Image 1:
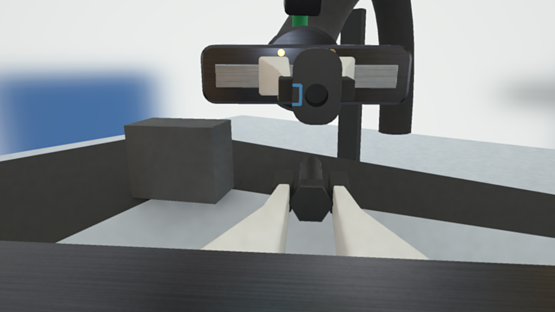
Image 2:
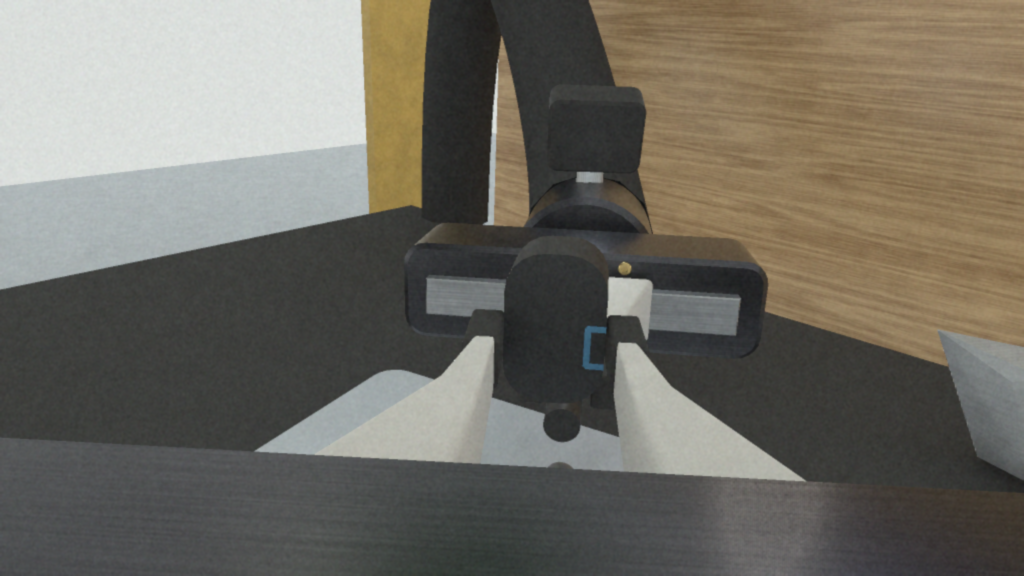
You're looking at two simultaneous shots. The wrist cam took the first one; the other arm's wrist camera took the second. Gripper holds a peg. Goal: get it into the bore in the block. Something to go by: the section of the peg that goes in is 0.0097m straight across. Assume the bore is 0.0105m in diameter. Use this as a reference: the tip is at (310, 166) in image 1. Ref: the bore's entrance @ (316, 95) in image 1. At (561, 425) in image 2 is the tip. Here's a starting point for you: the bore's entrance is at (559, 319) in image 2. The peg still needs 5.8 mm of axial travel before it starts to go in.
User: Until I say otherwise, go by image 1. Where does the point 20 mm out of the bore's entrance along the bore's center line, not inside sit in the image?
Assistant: (317, 102)

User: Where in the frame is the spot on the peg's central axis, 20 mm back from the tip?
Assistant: (310, 181)

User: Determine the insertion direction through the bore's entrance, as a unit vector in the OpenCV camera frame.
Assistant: [0.08, -0.29, 0.95]

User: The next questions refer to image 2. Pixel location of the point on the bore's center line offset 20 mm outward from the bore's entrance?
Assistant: (564, 292)

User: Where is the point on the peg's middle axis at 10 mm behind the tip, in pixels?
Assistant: (564, 407)

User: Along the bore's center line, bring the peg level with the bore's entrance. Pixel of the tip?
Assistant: (560, 437)

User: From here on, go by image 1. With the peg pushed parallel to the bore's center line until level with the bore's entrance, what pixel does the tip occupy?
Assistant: (310, 162)

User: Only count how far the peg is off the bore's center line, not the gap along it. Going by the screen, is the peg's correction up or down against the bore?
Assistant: The correction is up on the screen.

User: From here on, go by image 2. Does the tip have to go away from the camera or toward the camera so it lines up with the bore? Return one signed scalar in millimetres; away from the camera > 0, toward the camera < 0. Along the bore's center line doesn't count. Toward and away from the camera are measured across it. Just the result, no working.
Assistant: -31.2
